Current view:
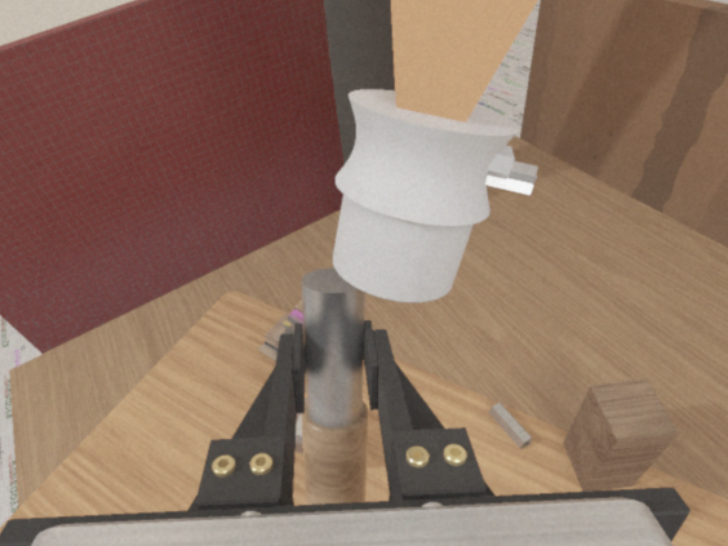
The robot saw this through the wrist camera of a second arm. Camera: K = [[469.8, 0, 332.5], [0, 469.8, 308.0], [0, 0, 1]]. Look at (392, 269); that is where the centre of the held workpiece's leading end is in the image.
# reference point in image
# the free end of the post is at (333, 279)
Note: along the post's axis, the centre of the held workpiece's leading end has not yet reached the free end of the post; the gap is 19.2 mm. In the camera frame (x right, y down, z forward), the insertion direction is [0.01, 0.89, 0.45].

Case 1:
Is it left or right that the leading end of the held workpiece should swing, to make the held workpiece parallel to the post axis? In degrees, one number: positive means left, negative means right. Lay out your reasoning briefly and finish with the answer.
Leading end at (392, 269)
30 mm back along its center line: (428, 129)
If it were straight, that would be at (399, 123)
The difference has a component of 26.8 px right
At about 5.34 px/mm, that's 26.8 / 5.34 = 5.0 mm
Its back end leans asin(5.0 / 30) = 10° that way, so its leading end points left
Answer: -10
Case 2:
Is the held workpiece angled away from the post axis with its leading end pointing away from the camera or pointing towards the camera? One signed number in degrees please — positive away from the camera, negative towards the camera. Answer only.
7
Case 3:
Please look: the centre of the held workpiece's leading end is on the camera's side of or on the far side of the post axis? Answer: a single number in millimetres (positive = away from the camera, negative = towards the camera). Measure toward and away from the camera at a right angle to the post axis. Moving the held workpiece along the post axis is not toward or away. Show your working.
Leading end at (392, 269), post at (333, 279)
Gap along the axis ≈ 19.2 mm
Pushed straight on, it lands at (388, 344)
Its miss has a component of 62.2 px towards the camera
Scale that way ≈ 1.61 px/mm
Offset = 62.2 / 1.61 = 38.6 mm
Answer: -38.6
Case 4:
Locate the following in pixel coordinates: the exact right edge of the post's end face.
(365, 280)
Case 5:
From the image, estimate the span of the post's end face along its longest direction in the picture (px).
64 px
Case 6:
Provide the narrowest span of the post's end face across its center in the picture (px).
25 px
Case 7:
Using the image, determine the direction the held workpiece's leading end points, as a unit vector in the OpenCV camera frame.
[-0.15, 0.82, 0.55]
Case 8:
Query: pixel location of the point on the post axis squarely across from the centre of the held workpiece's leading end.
(333, 219)
